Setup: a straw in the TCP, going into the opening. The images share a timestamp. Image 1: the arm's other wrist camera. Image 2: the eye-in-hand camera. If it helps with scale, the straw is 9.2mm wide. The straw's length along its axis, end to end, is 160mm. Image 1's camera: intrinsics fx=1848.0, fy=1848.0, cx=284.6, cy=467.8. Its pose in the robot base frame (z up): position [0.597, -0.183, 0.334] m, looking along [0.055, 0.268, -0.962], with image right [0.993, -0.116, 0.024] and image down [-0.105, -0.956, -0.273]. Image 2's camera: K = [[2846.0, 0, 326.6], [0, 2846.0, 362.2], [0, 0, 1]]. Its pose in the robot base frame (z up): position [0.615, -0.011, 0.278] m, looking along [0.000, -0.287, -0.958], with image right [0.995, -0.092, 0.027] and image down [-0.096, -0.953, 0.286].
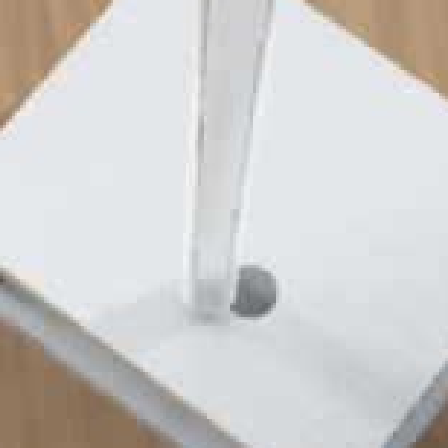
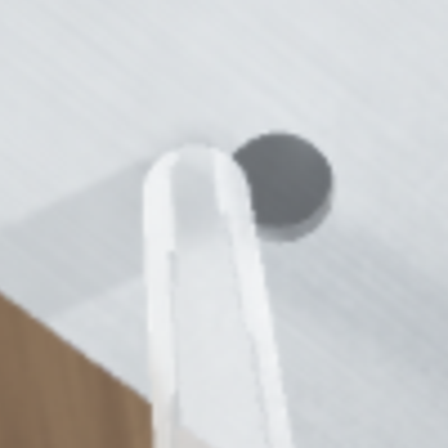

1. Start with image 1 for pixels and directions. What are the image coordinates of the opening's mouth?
(250,291)

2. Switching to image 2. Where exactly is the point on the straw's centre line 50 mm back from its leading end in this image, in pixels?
(217,397)

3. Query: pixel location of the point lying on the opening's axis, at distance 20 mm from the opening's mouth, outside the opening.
(281,244)

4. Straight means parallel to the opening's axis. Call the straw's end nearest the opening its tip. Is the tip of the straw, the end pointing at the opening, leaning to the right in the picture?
No

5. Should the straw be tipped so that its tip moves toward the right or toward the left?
Its tip should move toward the right.

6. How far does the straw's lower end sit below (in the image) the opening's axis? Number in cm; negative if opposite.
+0.03

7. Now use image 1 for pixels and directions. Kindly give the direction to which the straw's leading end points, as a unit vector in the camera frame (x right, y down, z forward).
[-0.07, 0.22, 0.97]

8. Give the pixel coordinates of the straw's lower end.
(208,290)

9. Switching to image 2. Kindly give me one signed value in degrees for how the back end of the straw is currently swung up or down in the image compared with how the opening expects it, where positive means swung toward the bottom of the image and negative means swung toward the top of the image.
+3°

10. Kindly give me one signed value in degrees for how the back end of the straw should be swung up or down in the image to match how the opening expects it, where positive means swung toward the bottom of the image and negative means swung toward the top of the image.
-3°

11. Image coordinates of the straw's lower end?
(195,196)

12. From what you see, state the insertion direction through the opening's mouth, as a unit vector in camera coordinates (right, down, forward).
[-0.03, -0.29, 0.96]

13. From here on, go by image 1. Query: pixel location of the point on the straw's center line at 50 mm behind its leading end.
(219,182)

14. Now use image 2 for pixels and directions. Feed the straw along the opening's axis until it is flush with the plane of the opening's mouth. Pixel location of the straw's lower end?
(196,192)

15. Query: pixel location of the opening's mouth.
(278,188)

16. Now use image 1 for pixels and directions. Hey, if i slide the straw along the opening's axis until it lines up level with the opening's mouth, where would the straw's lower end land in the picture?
(208,293)
